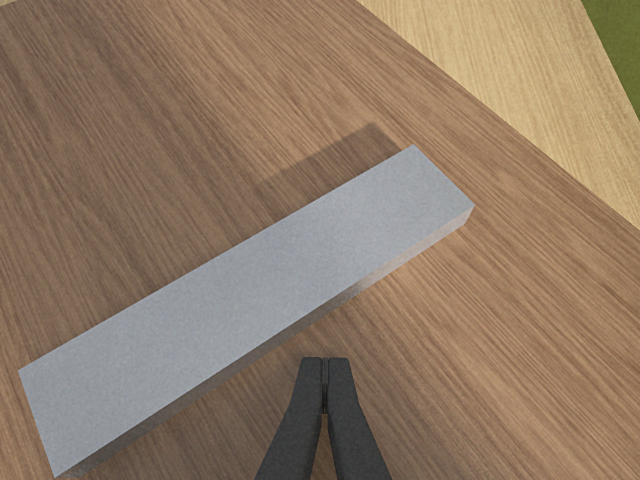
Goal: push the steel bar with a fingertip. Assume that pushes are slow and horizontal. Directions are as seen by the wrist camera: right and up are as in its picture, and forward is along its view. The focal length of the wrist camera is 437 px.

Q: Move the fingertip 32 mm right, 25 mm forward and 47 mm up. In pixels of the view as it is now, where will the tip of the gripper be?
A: (405, 233)

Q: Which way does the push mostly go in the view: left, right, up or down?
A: up

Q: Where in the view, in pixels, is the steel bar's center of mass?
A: (269, 287)

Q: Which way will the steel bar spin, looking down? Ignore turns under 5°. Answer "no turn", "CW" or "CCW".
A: CCW
